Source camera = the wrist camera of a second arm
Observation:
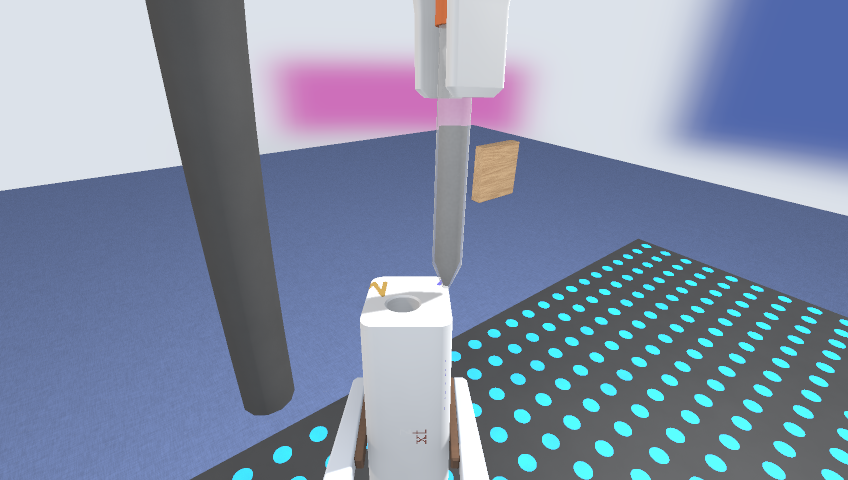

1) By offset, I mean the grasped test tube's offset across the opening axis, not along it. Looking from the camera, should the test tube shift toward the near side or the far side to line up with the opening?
Near side
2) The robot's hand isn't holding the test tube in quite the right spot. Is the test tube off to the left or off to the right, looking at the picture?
It's off to the right.
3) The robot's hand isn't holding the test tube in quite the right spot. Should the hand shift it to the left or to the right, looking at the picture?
It should shift it to the left.
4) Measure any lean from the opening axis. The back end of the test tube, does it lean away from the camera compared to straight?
No
